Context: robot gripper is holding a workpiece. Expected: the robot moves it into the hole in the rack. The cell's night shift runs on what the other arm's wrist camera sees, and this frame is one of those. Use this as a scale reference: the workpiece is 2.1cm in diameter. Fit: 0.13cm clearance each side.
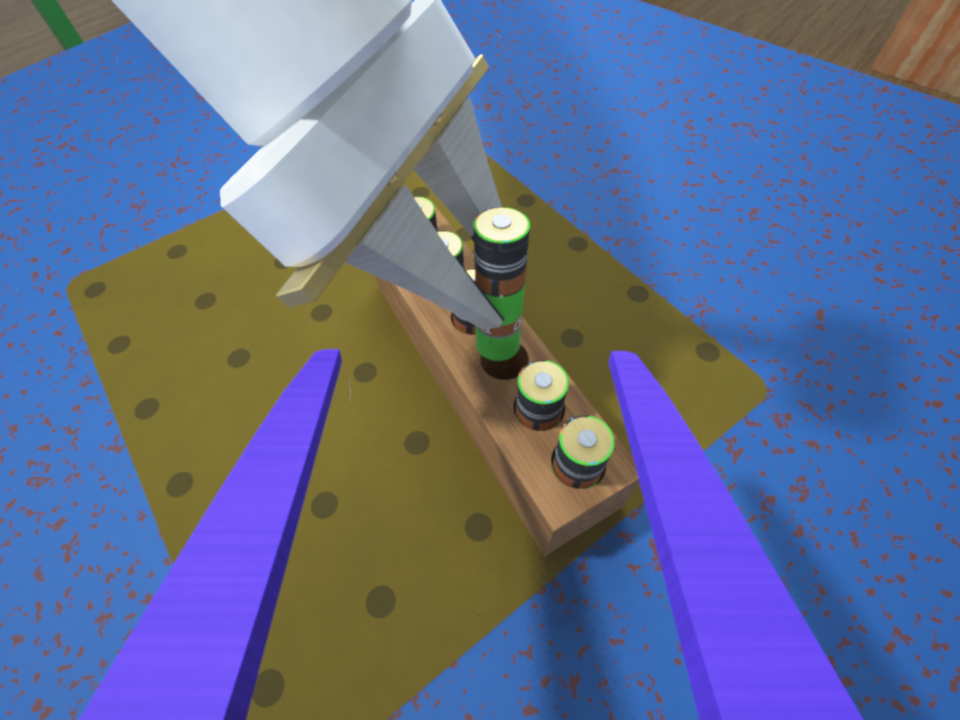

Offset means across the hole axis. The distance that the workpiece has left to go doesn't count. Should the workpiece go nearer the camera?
Yes
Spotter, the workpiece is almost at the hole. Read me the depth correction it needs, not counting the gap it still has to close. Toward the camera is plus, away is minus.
+5 mm
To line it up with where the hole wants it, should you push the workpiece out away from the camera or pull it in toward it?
Pull in
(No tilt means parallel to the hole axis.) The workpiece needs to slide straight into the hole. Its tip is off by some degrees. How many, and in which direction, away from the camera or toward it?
5 degrees, toward the camera.
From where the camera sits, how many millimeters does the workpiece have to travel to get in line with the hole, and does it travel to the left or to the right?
3 mm, to the right
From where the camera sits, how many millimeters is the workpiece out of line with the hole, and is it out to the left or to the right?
3 mm, to the left
